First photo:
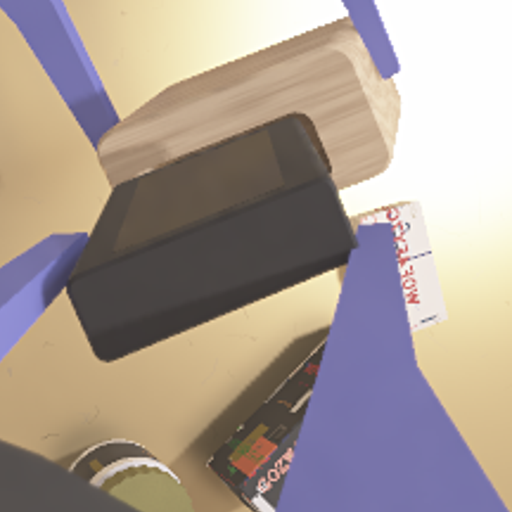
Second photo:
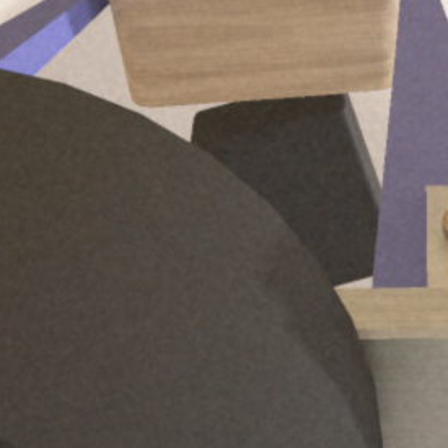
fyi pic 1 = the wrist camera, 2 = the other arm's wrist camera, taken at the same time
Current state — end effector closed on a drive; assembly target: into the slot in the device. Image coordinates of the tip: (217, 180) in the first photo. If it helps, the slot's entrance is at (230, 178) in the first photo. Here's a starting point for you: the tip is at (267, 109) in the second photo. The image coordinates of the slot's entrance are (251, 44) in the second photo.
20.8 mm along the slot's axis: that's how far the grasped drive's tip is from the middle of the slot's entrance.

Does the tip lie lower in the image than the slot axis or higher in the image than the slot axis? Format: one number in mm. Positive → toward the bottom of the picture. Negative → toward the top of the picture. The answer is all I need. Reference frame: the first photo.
-5.2
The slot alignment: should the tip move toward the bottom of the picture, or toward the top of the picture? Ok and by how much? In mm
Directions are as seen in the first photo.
Down, 5.2 mm
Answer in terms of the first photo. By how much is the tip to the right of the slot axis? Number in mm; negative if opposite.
1.1
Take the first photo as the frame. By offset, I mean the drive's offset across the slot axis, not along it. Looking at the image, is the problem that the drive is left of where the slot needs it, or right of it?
It's right of it.
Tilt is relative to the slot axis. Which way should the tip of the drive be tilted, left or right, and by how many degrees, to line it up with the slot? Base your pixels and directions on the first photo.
Right, 12 degrees
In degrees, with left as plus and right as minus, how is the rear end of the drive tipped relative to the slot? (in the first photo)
-12°
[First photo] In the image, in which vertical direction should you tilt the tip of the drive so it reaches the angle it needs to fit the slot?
Up
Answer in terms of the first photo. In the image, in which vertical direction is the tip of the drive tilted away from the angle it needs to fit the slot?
Down
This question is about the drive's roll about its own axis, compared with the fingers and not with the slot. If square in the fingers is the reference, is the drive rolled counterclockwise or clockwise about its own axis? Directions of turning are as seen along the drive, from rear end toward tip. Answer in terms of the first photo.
Counterclockwise
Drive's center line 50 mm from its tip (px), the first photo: (216, 230)
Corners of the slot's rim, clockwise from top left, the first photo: (123, 178), (306, 106), (337, 178), (156, 248)
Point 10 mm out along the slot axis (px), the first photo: (222, 189)
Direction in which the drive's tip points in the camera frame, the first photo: [-0.22, -0.11, 0.97]
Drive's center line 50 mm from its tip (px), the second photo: (313, 216)
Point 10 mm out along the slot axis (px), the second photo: (254, 71)
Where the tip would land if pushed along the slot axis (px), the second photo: (261, 54)
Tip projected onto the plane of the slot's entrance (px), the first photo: (234, 158)
